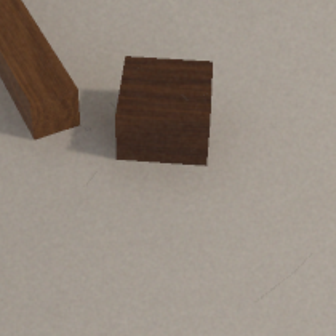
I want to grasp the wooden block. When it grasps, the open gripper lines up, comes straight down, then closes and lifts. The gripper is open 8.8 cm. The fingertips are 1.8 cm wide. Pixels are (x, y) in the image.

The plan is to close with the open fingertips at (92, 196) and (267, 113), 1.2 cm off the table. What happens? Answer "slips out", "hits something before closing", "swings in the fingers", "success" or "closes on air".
slips out
